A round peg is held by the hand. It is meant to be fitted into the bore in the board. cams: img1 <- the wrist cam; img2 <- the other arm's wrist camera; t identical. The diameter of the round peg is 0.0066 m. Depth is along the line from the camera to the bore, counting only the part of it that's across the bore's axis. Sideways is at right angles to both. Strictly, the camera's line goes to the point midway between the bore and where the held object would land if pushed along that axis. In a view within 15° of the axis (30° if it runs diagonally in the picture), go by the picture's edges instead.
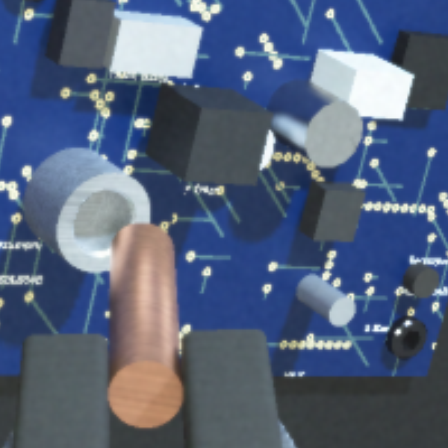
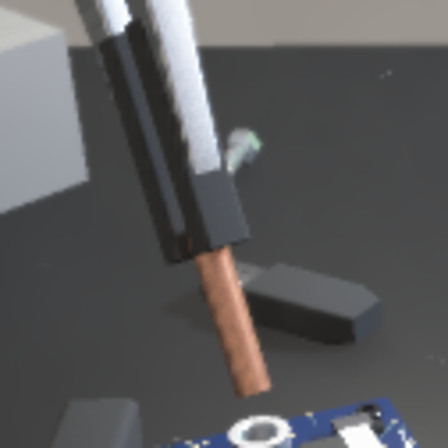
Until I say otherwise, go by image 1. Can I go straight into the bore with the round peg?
No. Swing the round peg's tail end 18° toward the top of the picture and 22° to the far side, pivoting on its leading end. Then slide it straight in.
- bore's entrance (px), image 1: [104, 222]
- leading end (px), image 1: [141, 252]
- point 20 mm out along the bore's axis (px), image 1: [199, 295]
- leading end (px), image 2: [254, 392]
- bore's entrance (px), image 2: [259, 432]
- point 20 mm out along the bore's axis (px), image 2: [247, 337]
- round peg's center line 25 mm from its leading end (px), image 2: [213, 260]
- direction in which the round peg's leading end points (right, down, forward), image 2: [0.28, 0.95, 0.09]
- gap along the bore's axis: 8 mm
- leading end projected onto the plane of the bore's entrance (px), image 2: [258, 431]
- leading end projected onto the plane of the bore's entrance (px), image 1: [103, 223]
